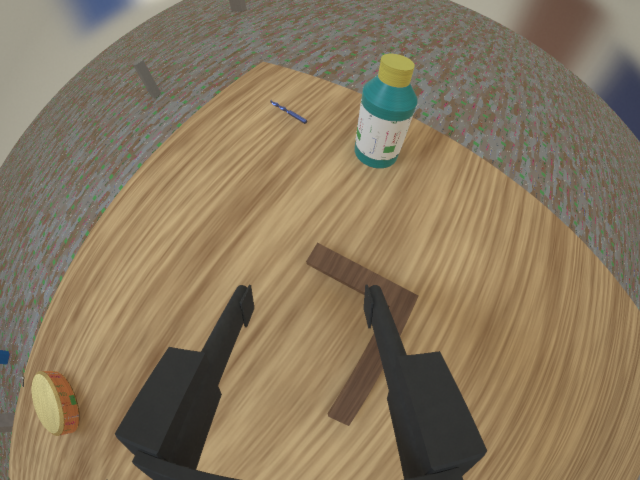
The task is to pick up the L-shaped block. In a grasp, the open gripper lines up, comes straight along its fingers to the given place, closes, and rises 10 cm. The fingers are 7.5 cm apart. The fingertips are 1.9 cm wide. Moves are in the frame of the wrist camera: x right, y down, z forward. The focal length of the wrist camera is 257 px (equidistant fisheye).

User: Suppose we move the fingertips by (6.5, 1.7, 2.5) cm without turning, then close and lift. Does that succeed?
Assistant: No

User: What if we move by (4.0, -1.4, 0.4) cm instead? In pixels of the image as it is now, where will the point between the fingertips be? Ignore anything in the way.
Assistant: (367, 276)

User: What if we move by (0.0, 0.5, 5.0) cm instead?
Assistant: (311, 290)

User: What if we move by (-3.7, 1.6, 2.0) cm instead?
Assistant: (261, 311)

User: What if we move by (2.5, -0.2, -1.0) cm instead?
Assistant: (346, 298)

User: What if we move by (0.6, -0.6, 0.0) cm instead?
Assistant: (317, 288)

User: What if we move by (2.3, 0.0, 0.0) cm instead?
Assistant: (343, 297)

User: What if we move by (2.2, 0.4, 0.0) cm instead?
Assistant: (341, 303)

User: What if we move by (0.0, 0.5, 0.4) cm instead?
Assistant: (308, 302)
